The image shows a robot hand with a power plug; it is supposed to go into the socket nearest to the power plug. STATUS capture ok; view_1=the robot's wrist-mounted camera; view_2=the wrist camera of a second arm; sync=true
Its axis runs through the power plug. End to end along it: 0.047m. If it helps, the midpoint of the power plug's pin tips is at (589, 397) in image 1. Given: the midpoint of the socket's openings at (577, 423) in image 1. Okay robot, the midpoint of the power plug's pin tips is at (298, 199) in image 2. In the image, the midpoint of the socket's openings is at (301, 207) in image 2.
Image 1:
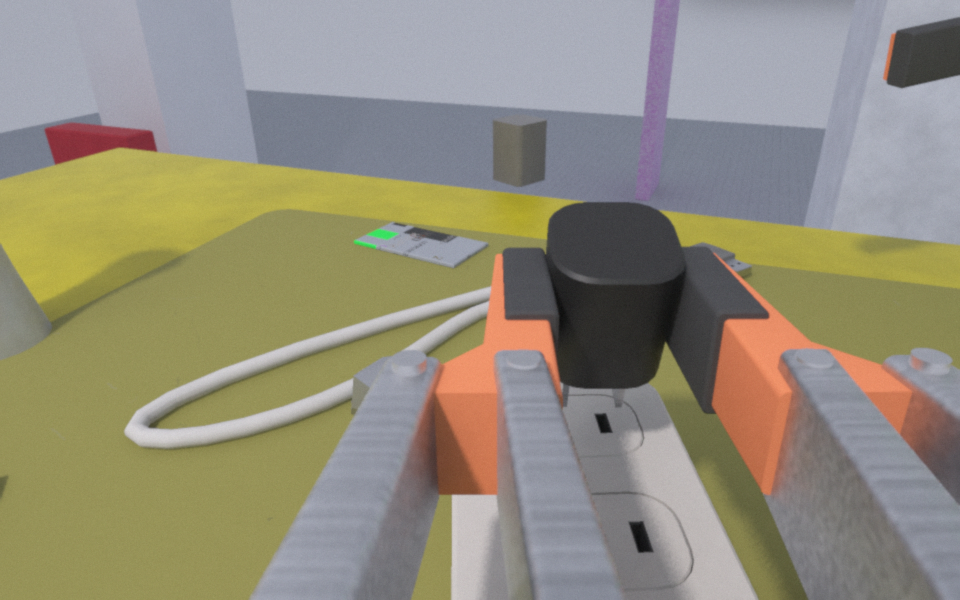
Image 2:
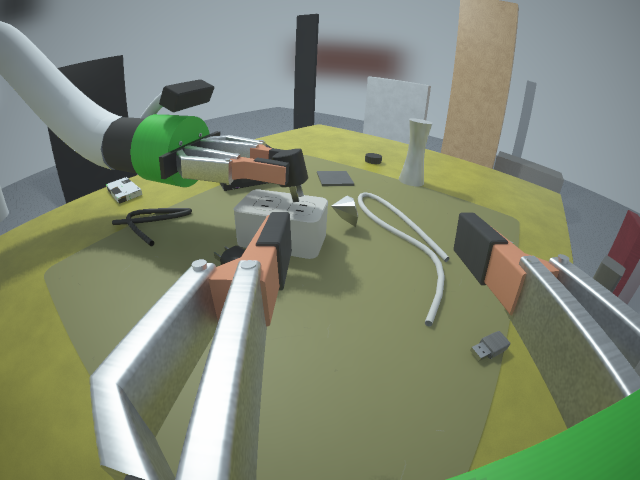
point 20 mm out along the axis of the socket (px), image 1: (582, 355)
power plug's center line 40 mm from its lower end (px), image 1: (610, 266)
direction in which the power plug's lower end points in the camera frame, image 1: [0.00, 0.75, 0.66]
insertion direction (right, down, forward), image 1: [0.01, 0.89, 0.45]
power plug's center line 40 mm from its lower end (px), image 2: (288, 159)
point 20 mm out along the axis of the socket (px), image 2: (302, 189)
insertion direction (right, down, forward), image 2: [-0.05, 0.85, 0.53]
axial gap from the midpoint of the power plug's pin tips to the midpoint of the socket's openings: 9.8 mm
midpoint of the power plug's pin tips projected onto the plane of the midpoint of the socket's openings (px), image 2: (298, 208)
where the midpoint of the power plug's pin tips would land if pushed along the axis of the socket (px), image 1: (586, 430)
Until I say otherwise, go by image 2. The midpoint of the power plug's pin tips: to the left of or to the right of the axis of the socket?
left
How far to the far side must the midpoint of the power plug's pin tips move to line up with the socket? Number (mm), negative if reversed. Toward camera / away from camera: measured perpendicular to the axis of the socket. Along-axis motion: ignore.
+0.9
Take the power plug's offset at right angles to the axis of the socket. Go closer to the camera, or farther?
Farther.
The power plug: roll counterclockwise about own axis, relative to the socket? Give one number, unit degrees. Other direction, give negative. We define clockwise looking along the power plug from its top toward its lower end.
-3.0
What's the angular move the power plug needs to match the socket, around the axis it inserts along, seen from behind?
3.0 degrees counterclockwise
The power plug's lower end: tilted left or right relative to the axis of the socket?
right
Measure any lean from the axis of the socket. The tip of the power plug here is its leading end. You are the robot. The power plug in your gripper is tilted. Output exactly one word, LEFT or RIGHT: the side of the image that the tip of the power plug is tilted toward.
RIGHT
